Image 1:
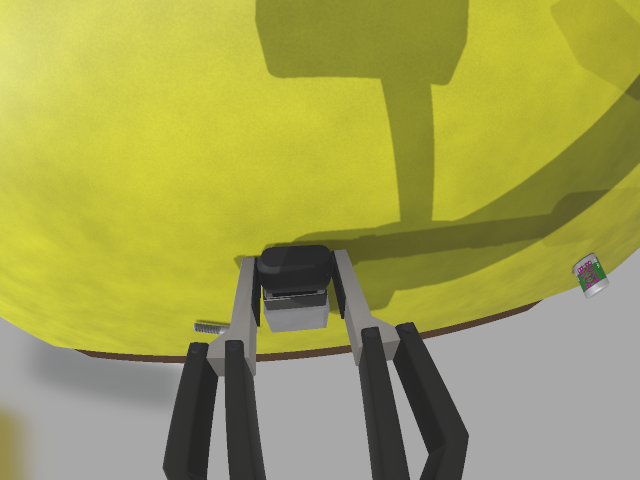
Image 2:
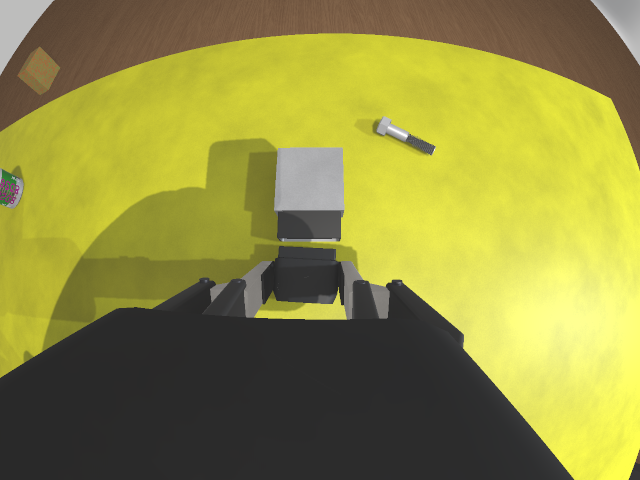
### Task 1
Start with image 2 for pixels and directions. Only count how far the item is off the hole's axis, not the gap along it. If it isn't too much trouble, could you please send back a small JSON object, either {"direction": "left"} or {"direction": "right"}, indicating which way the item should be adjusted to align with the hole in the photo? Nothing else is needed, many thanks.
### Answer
{"direction": "right"}
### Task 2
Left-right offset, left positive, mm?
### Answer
1.0 mm
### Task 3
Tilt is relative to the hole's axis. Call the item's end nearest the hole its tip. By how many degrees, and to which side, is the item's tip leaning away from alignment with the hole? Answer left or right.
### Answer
3 degrees, right
